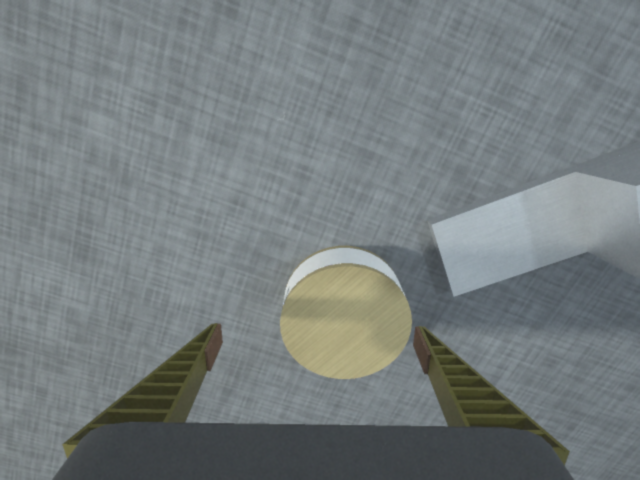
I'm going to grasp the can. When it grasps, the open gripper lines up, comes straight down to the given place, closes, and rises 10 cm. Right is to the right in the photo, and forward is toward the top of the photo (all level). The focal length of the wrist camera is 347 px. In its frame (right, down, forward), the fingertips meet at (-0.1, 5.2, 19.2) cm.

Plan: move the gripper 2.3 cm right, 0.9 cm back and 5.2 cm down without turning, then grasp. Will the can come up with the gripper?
Yes

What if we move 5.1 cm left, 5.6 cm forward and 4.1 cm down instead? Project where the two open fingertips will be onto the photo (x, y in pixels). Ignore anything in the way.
(147, 214) and (322, 217)

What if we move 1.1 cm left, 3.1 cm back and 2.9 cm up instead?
(190, 420) and (400, 423)

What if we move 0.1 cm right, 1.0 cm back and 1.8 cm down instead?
(233, 329) and (406, 332)

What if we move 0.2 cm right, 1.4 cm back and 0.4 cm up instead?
(225, 358) and (416, 361)

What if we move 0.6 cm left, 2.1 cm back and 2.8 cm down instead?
(227, 334) and (390, 336)

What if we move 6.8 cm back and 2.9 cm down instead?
(243, 390) and (394, 392)

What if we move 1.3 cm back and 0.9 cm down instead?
(228, 343) and (408, 345)
